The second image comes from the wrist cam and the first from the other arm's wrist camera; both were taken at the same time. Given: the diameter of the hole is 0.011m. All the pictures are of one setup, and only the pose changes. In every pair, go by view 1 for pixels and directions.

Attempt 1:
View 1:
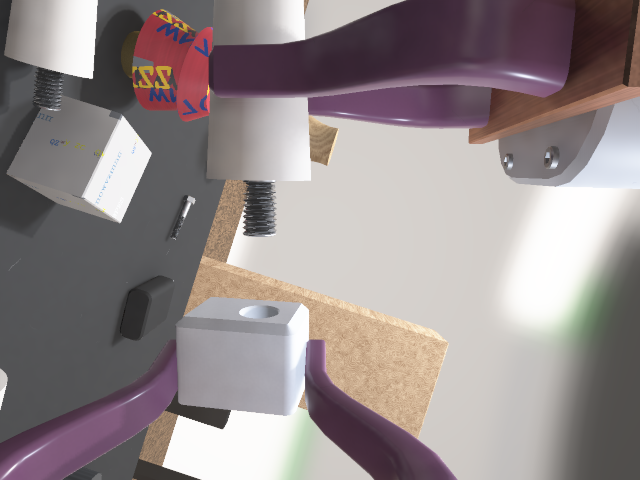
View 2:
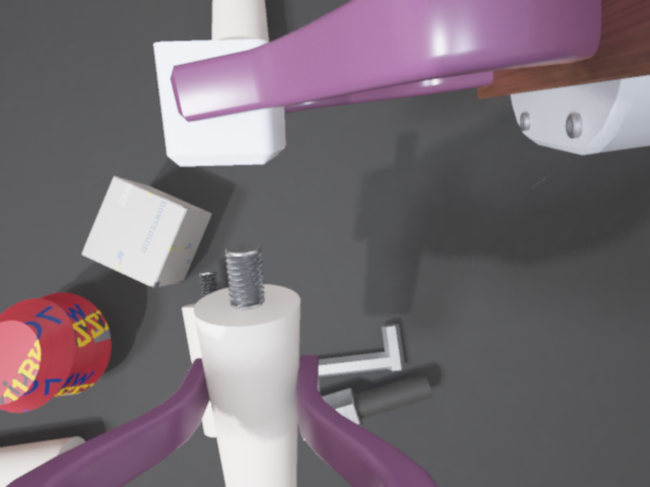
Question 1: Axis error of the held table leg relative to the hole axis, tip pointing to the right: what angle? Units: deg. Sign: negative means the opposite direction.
0
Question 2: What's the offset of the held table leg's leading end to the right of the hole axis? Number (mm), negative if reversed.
0
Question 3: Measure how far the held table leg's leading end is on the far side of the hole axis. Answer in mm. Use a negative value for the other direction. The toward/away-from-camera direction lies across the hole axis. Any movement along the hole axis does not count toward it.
0
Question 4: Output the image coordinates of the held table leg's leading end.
(259, 234)
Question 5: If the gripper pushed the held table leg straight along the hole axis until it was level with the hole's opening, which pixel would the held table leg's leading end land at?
(259, 311)
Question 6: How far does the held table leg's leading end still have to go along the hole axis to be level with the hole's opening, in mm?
23 mm

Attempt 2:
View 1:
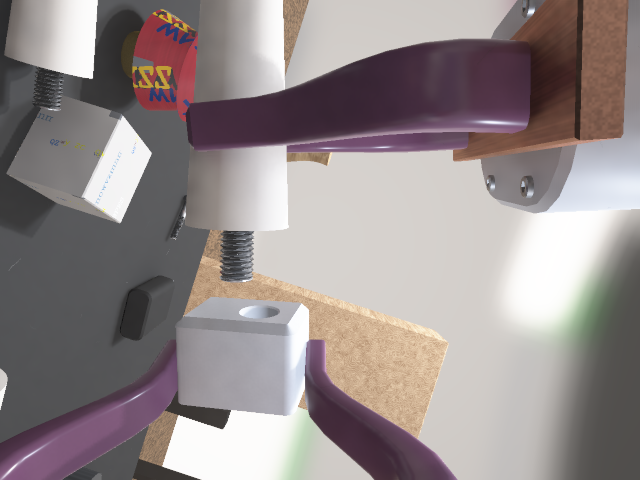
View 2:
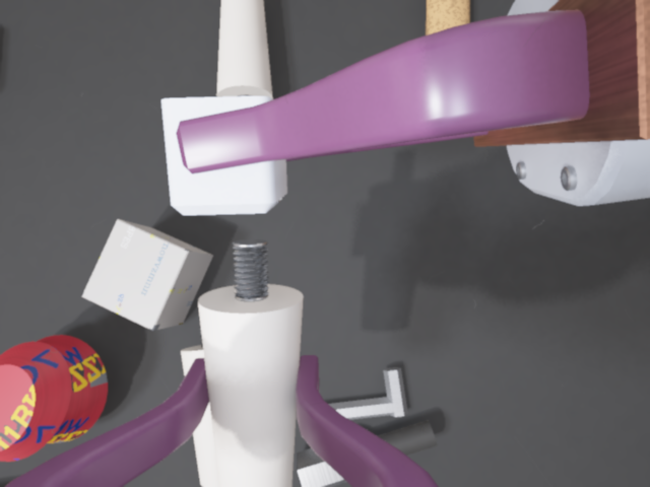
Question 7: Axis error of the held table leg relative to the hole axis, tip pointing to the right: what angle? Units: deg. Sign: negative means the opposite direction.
-2
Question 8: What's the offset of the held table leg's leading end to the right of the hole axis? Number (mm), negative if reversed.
-7
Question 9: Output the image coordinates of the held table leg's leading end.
(236, 278)
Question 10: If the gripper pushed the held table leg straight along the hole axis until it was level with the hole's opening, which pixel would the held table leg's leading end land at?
(236, 311)
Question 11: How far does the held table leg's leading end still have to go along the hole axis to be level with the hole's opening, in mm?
10 mm
